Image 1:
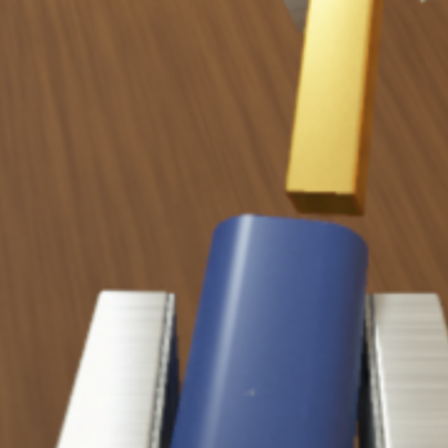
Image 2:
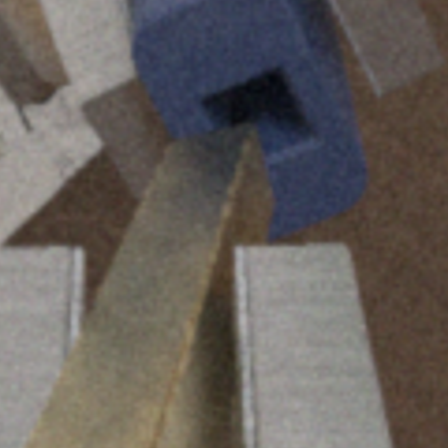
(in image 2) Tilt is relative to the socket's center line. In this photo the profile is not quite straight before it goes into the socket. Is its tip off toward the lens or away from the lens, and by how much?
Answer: Away from the lens, 16°

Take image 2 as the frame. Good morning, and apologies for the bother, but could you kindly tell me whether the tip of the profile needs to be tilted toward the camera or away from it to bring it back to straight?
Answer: Toward

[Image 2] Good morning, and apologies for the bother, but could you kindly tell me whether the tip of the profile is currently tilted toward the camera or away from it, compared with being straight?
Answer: Away

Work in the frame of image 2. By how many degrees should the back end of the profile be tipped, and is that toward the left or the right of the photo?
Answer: 6°, toward the right.

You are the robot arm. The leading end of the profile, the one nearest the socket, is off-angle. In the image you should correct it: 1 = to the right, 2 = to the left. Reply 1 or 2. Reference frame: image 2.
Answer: 2

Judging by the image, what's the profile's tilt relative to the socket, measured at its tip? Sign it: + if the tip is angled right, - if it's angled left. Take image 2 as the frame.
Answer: 6°

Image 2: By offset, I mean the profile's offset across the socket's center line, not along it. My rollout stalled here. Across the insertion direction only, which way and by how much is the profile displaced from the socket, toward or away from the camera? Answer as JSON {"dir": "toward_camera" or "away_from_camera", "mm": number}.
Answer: {"dir": "toward_camera", "mm": 1.8}

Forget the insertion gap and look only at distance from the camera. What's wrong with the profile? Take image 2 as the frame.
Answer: Too close to the camera.

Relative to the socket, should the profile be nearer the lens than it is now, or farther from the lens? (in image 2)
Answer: Farther

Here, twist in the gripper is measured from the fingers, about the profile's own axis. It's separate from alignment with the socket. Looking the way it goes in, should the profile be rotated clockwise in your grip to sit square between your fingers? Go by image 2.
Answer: Yes

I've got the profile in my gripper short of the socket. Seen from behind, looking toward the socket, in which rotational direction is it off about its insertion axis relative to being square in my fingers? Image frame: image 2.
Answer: Counter-clockwise

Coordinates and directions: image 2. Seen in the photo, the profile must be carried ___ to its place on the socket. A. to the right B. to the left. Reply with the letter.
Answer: A

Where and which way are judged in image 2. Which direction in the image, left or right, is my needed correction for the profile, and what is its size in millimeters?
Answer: Right, 4.5 mm

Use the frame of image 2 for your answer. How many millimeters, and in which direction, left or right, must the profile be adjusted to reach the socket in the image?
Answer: 4.5 mm, right

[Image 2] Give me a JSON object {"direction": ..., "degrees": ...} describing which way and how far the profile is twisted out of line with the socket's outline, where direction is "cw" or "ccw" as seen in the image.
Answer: {"direction": "cw", "degrees": 10}

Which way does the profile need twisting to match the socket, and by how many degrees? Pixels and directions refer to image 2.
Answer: Counterclockwise, 10°
